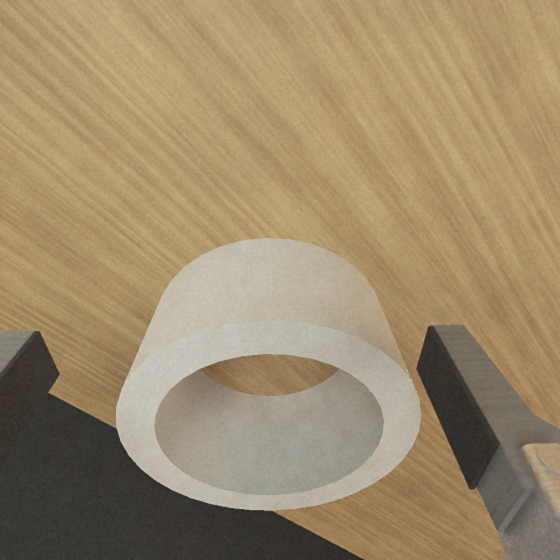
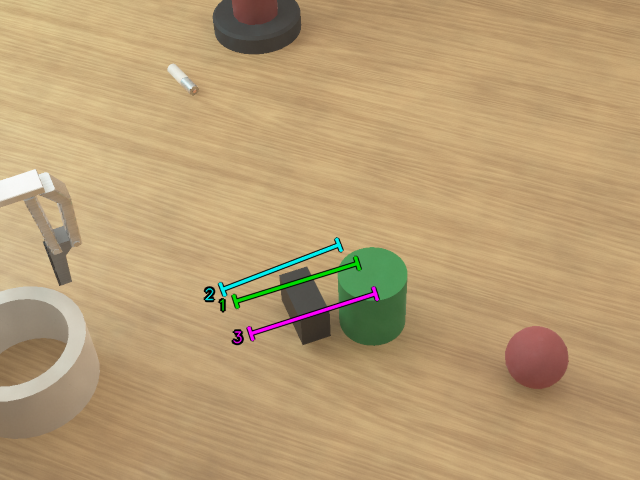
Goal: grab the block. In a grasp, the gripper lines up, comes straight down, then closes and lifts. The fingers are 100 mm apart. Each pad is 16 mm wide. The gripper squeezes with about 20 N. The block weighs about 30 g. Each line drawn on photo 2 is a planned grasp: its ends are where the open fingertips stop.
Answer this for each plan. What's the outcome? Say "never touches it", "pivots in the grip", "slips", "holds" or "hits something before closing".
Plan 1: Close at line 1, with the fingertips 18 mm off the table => holds
